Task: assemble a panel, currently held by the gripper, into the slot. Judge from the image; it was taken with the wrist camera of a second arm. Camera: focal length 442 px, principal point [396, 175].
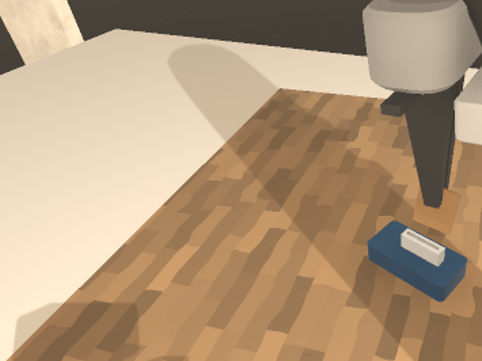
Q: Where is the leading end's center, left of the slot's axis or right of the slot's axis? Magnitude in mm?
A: 5.9 mm right
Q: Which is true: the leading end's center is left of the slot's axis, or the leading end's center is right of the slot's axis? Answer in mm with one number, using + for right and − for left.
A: 5.9
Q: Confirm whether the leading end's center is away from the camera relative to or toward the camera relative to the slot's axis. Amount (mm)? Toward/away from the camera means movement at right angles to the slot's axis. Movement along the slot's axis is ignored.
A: 3.6 mm toward
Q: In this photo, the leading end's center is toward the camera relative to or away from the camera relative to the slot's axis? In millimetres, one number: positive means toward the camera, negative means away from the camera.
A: 3.6
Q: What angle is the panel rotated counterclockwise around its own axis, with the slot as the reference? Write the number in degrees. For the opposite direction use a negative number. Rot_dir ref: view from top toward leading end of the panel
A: 13
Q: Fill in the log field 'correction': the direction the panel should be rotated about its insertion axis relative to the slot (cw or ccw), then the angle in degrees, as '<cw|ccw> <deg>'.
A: cw 13
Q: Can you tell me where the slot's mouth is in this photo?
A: [422, 240]
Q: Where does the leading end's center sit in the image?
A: [431, 226]
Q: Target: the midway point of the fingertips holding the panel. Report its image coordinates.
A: [436, 200]
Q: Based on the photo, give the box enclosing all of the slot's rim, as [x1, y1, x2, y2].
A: [406, 231, 440, 250]
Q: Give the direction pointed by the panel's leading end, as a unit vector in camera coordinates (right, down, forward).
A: [-0.13, 0.79, 0.60]
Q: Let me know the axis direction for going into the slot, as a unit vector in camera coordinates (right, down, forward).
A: [0.00, 0.81, 0.59]
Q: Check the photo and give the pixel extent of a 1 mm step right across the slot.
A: 1.3
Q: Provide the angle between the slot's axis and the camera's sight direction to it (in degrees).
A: 46
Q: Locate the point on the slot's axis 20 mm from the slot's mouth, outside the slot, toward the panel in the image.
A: [423, 221]
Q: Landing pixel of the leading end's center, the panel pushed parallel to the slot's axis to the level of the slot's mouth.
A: [430, 244]
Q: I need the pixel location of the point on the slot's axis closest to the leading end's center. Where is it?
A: [423, 222]
